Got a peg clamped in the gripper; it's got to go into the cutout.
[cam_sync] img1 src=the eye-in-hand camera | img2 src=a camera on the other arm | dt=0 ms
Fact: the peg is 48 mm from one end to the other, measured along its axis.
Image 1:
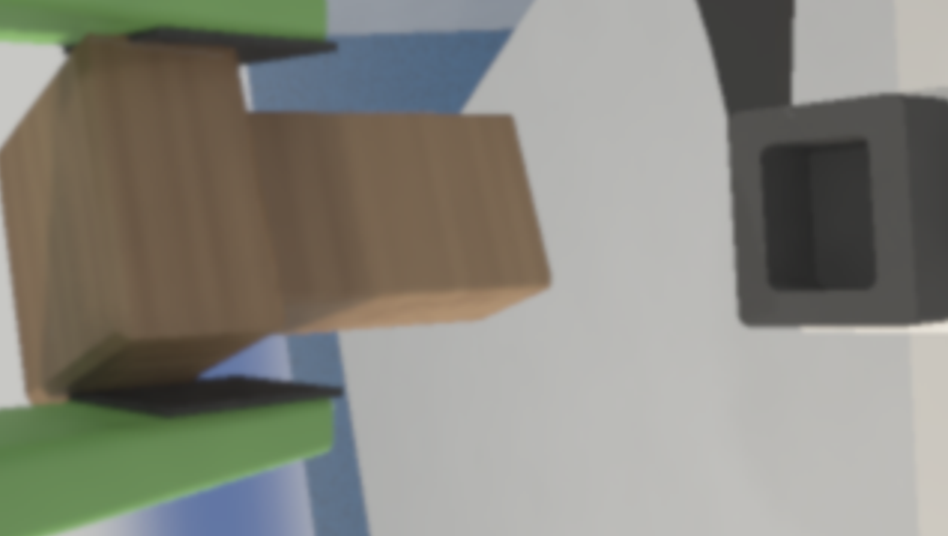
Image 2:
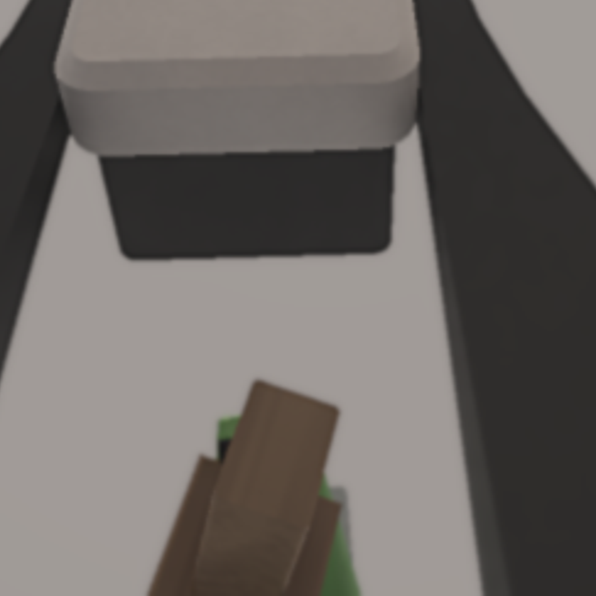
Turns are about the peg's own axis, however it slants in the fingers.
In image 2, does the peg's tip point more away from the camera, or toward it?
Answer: toward
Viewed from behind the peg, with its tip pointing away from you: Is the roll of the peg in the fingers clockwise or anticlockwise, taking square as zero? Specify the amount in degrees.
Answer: 18 degrees anticlockwise
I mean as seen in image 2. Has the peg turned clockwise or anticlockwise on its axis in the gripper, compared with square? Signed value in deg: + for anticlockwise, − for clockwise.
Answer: -18
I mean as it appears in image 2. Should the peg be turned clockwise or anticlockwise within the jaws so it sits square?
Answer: anticlockwise
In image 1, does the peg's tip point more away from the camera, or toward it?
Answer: away
